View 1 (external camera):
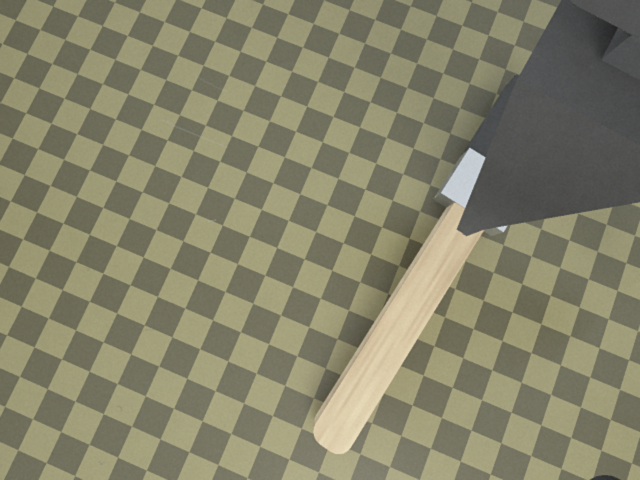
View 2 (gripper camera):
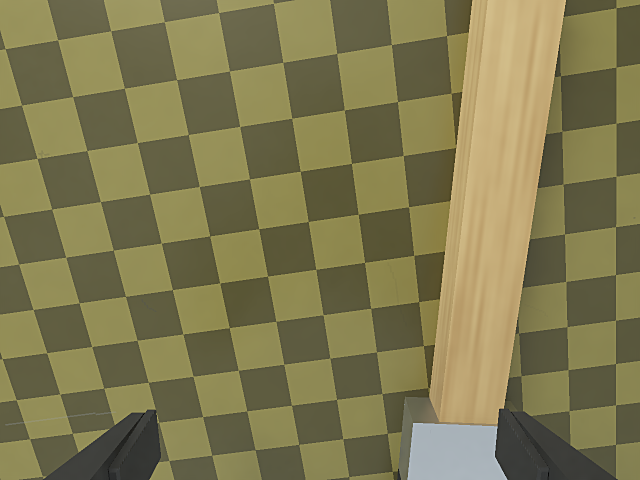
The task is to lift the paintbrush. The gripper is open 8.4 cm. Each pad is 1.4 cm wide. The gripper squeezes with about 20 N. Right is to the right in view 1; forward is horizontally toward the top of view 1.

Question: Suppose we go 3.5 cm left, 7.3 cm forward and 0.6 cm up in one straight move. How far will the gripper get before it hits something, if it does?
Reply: All the way
